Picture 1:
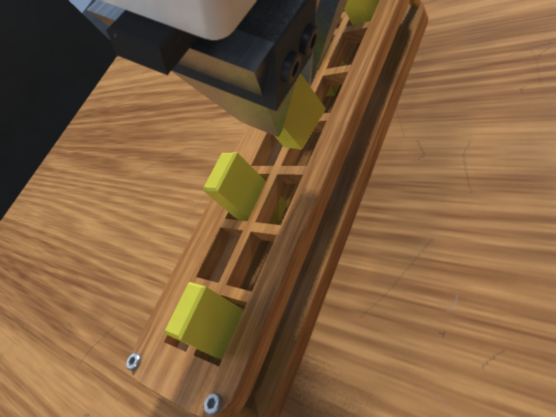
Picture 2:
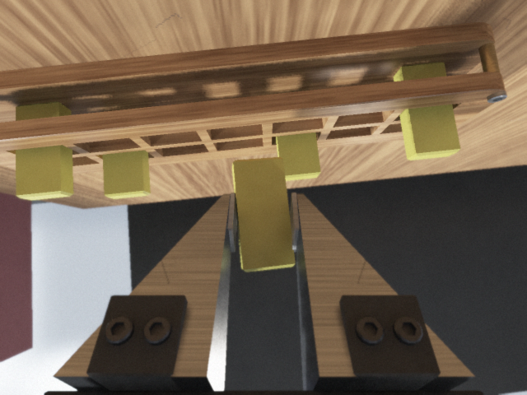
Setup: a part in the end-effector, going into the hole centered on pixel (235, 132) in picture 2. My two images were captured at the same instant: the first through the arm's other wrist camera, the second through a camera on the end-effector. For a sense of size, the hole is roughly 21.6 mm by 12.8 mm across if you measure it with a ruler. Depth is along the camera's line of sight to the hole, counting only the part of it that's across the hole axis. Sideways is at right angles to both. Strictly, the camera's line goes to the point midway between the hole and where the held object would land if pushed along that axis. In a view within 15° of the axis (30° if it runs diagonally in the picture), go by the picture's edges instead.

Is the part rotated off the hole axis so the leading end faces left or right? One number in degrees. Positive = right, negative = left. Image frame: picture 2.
0.0
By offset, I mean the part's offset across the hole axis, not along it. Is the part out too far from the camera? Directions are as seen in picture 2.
No
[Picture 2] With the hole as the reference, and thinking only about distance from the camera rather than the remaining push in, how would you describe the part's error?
Closer to the camera than the target
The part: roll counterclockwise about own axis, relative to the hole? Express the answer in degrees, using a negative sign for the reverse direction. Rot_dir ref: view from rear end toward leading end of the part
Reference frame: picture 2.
-7.9
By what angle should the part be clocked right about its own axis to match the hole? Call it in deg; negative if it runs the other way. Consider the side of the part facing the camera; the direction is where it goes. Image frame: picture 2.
-7.9
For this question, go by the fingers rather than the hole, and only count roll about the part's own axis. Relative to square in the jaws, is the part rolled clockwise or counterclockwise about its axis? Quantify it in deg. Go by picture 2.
7.4° clockwise
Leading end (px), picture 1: (306, 129)
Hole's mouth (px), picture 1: (303, 143)
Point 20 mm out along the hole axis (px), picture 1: (276, 109)
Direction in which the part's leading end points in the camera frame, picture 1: [0.54, 0.52, 0.67]
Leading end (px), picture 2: (256, 160)
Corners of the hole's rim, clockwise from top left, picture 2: (206, 129), (262, 124), (262, 134), (211, 140)
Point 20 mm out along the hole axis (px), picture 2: (240, 181)
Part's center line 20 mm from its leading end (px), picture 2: (262, 217)
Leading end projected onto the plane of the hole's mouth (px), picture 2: (252, 117)
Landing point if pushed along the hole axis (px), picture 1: (328, 157)
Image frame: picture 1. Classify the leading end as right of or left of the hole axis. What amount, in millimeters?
4 mm right
